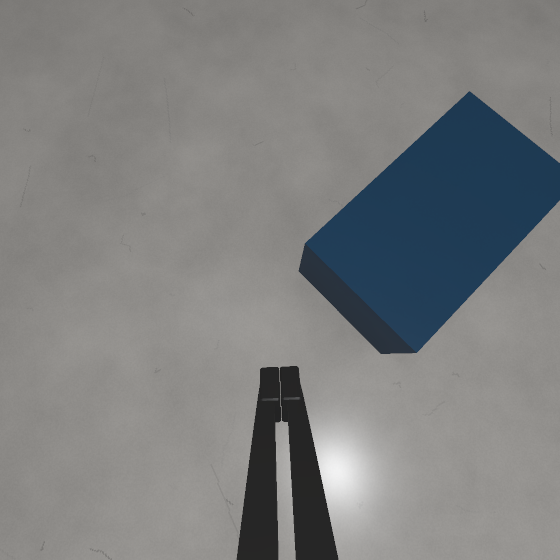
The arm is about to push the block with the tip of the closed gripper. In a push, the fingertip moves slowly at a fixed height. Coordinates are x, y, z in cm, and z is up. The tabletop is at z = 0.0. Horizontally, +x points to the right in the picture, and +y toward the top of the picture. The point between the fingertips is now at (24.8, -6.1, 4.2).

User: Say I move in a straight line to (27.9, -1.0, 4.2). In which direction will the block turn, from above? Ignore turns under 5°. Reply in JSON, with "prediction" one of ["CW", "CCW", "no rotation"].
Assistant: {"prediction": "CW"}
